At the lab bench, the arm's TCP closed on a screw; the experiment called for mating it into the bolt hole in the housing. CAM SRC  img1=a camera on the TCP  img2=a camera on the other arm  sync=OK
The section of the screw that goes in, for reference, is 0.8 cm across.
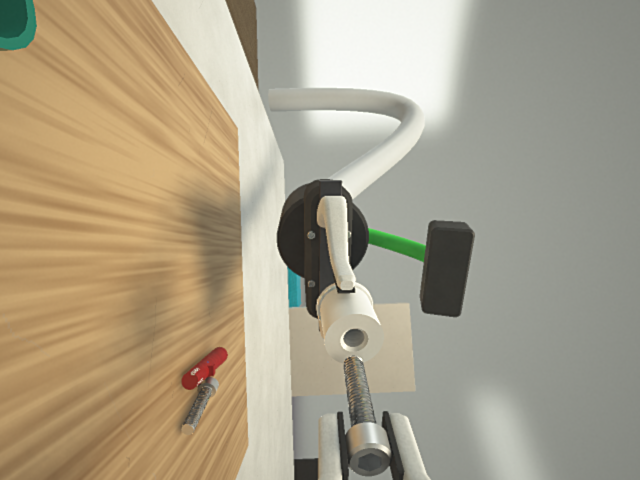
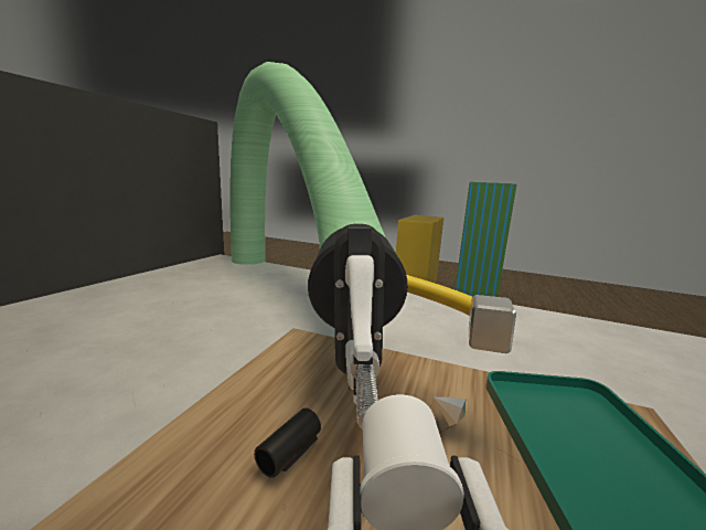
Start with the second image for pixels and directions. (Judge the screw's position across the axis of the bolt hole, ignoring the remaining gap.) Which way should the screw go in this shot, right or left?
It should go right.
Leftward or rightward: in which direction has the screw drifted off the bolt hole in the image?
Leftward
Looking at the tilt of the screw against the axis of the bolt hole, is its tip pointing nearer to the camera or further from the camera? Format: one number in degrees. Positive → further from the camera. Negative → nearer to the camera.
-3
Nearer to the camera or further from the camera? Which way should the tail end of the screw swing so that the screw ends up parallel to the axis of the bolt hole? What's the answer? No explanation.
Nearer
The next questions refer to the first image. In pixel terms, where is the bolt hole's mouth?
[354, 340]
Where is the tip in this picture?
[353, 363]
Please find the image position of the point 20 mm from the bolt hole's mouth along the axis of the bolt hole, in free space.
[366, 379]
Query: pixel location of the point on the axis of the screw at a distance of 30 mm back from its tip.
[365, 436]
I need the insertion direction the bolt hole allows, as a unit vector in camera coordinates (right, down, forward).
[-0.07, -0.31, 0.95]
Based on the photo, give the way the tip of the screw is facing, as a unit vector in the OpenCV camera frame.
[-0.01, -0.31, 0.95]
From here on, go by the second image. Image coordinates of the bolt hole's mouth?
[398, 424]
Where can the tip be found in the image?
[368, 421]
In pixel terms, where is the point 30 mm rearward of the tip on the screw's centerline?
[365, 369]
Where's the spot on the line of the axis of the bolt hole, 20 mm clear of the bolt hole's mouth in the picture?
[391, 383]
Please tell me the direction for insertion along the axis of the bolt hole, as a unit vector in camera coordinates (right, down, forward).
[0.00, 0.31, -0.95]
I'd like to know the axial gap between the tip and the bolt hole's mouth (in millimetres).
1.7 mm
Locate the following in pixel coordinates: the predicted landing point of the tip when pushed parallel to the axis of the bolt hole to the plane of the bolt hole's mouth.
[369, 425]
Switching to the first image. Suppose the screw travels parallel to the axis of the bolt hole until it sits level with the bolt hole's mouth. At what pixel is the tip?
[352, 360]
